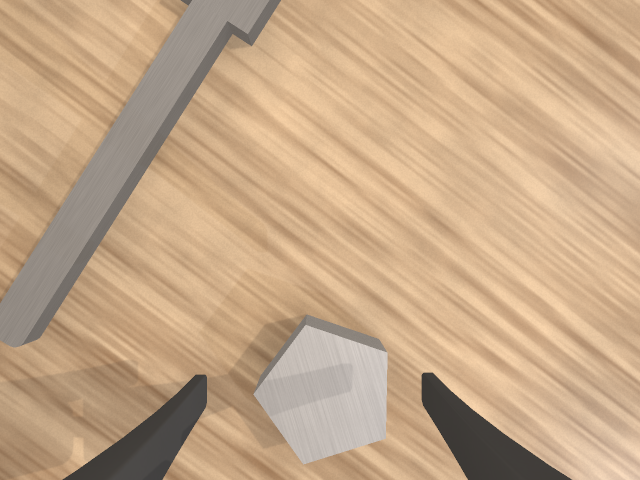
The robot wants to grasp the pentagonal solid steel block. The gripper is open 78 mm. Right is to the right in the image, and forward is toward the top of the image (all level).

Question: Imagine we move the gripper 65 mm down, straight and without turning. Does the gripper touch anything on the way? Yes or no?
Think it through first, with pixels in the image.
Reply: Path of the gripper's tip: (314, 388) to (314, 338)
Height above the table: 48 mm to -17 mm
After 49 mm, a finger hits the table at (393, 356).
Answer: Yes

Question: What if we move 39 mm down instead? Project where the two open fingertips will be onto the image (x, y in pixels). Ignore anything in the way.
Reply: (232, 354) and (397, 353)

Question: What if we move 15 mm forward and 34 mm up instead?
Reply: (169, 388) and (458, 385)

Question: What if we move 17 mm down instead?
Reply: (219, 371) and (409, 370)

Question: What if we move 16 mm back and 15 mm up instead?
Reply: (193, 457) and (434, 454)

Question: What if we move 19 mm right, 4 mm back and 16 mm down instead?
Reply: (266, 382) and (456, 381)
